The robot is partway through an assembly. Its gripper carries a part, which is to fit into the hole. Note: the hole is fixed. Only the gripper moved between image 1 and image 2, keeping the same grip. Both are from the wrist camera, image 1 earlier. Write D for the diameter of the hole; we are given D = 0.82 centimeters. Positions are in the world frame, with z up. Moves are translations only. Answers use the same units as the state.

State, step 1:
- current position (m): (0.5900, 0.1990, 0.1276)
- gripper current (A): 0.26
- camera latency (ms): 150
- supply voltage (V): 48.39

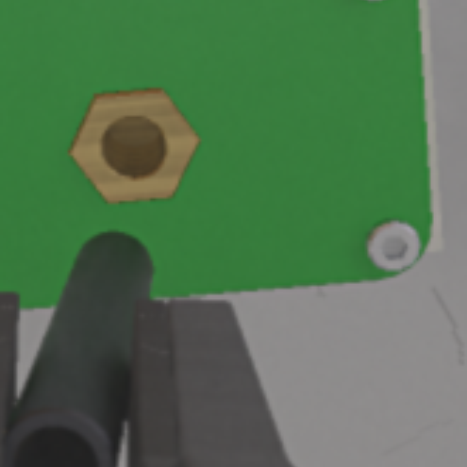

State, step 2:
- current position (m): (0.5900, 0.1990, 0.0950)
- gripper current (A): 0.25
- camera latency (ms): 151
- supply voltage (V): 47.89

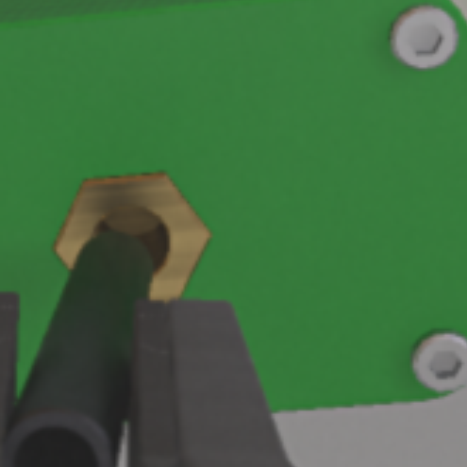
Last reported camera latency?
151 ms
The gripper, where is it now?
(0.5900, 0.1990, 0.0950)
